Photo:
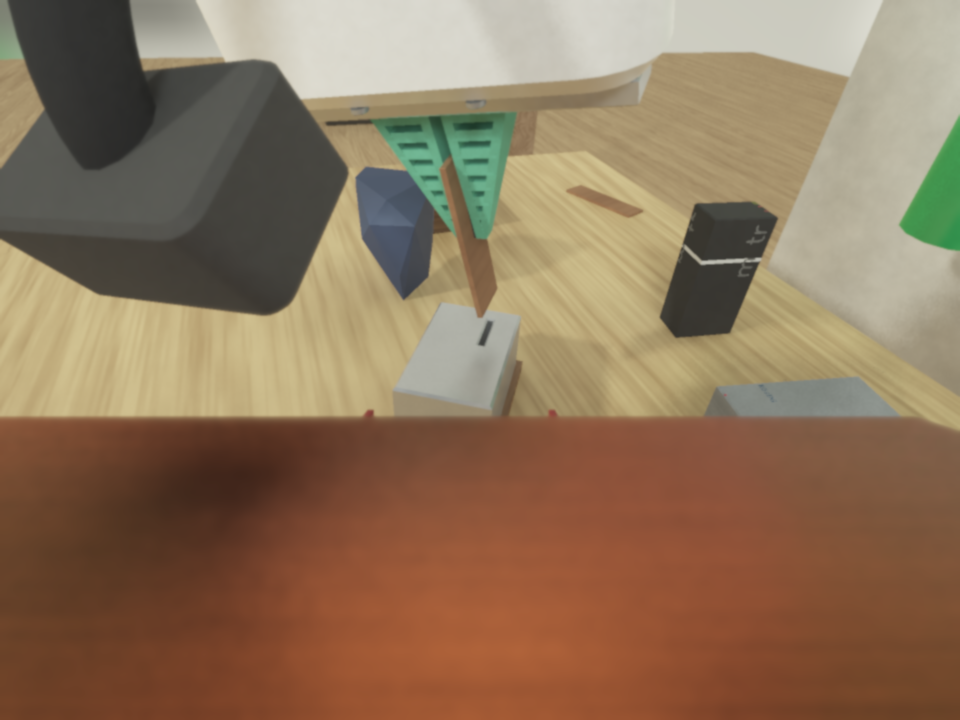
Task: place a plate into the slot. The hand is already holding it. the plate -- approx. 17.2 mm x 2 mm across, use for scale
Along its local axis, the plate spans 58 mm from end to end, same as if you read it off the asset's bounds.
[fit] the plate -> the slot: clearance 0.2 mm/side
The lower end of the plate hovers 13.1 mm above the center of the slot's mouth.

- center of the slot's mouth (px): (485, 331)
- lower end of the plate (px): (487, 303)
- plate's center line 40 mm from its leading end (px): (465, 208)
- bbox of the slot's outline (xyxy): [477, 318, 493, 345]
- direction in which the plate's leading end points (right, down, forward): [0.19, 0.69, 0.70]
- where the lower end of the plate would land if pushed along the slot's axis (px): (485, 331)

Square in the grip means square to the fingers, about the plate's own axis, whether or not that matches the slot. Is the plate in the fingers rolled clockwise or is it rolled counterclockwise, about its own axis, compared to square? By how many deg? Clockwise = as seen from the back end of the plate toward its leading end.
0 degrees

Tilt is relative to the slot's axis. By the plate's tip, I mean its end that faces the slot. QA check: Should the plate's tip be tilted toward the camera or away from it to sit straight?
The tip should be tilted 7° toward the camera.

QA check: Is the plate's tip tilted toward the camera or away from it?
The tip is tilted 7° away from the camera.

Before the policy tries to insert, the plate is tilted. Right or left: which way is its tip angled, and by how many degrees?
Right, 13 degrees

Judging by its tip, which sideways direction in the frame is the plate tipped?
Right
